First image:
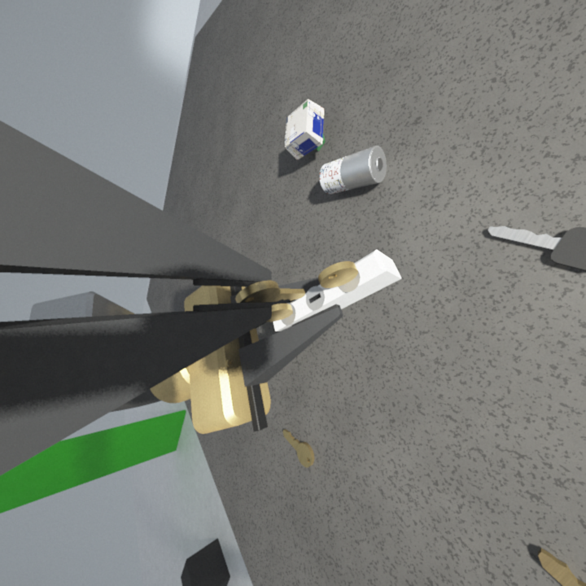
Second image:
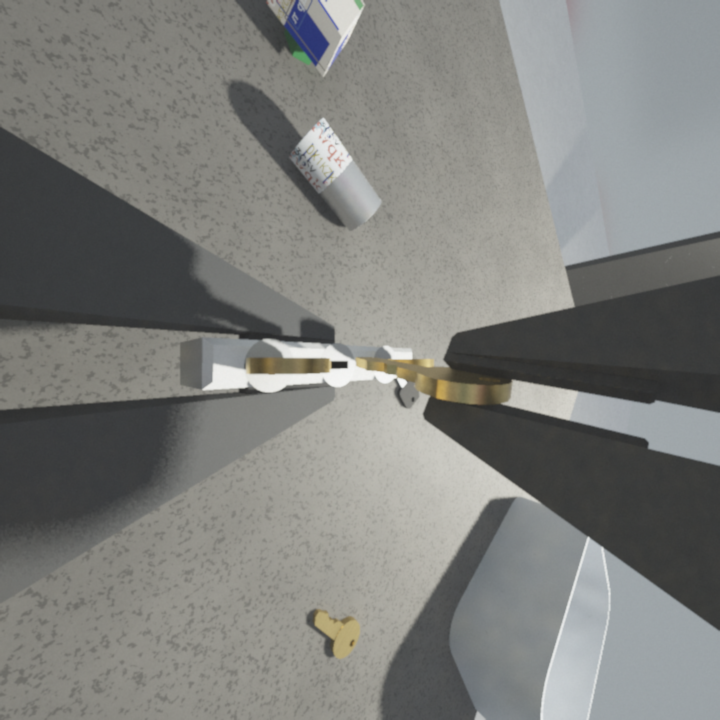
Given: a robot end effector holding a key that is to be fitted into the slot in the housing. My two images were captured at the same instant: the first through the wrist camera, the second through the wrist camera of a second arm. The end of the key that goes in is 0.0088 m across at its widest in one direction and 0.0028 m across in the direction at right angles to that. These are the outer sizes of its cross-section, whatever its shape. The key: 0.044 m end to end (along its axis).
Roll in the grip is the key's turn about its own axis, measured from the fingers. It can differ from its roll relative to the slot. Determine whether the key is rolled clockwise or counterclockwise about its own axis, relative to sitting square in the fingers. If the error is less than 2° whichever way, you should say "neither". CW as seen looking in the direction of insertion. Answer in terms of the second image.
counterclockwise
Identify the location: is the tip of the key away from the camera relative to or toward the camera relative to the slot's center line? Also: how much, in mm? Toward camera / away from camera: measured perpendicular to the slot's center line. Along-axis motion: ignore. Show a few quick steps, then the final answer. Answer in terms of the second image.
The second image: leading end at (358, 361), slot at (338, 364)
The first image: leading end at (302, 295), slot at (314, 298)
Let g be the gap along the axis, d the offset away from the second image's camera, and s the offset downward in the second image
s ≈ -1.1 mm
In the second image it looks 6.2 mm out along the axis: 0.63 g + 0.77 d + 0.01 s = 6.2
In the first image it looks 7.5 mm out along the axis: 0.61 g - 0.65 d - 0.45 s = 7.5
Solving: g = 10.7 mm, d = -0.7 mm
Answer: toward, 0.7 mm
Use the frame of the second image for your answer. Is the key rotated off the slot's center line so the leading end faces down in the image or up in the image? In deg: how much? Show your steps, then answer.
Leading end at (358, 361)
30 mm back along its center line: (446, 379)
If it were straight, that would be at (447, 360)
The difference has a component of 19.3 px down in the image
At about 4.29 px/mm, that's 19.3 / 4.29 = 4.5 mm
Its rear end leans asin(4.5 / 30) = 9° that way, so its leading end points up in the image
Answer: up, 9°
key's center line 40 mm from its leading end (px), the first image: (247, 295)
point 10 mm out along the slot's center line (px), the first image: (304, 296)
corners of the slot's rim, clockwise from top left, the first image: (308, 299), (319, 292), (321, 297), (310, 303)
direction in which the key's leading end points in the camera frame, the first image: [0.61, 0.00, 0.79]
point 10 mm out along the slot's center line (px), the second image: (358, 364)
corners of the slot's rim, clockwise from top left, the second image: (327, 360), (348, 360), (348, 369), (327, 369)
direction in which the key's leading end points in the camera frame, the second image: [-0.70, -0.13, 0.70]
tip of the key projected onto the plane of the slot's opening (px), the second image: (336, 361)
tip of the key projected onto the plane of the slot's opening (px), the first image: (313, 297)
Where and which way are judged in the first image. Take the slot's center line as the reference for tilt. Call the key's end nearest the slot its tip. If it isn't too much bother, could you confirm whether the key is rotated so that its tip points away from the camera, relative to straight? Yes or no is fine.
Yes
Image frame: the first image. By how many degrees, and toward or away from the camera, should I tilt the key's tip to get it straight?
5 degrees, toward the camera.
